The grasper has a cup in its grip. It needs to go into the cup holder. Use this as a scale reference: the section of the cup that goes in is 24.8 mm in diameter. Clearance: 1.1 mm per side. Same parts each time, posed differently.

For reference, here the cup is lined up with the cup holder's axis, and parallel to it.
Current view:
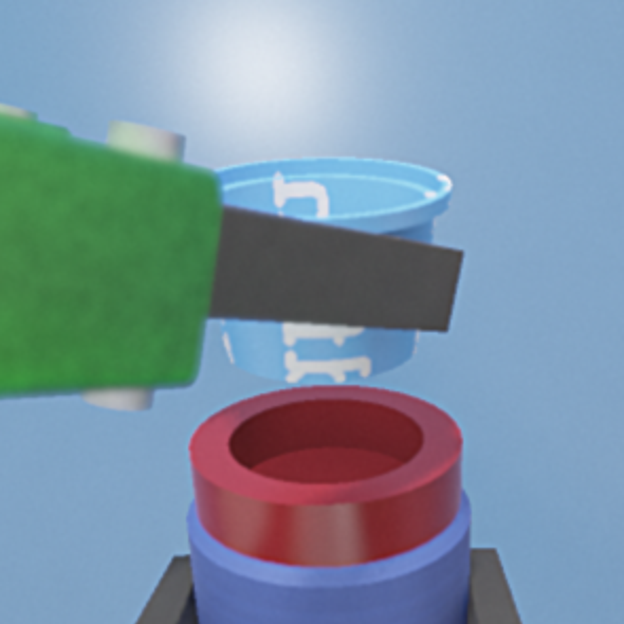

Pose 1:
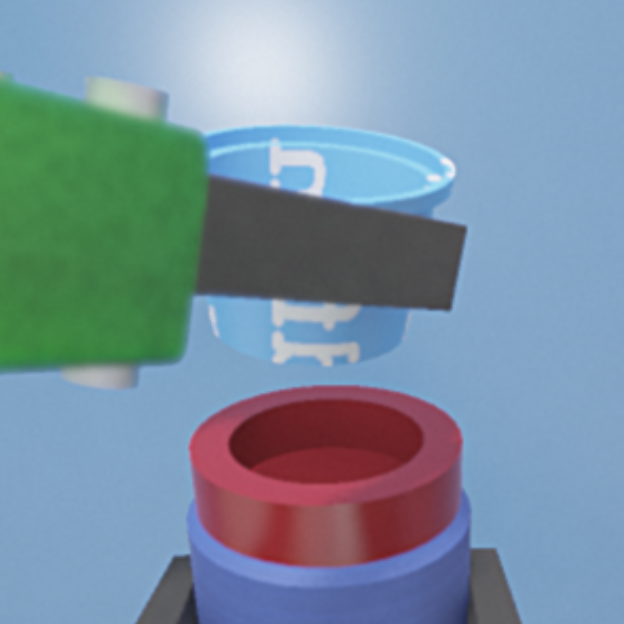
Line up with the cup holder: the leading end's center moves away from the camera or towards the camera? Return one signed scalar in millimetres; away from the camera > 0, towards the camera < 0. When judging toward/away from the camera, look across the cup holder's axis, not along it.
+1

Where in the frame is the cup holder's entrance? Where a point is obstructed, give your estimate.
[326, 438]

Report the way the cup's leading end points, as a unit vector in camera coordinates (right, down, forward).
[-0.07, 0.82, 0.57]

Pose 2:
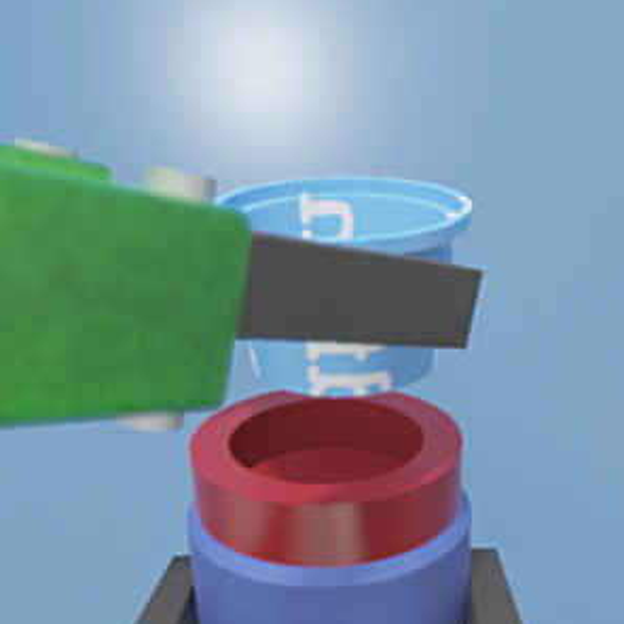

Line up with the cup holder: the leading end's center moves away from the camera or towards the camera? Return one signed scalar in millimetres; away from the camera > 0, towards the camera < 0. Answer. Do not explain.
-3

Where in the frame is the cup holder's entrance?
[326, 438]

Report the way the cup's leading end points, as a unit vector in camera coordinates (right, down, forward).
[0.01, 0.85, 0.52]
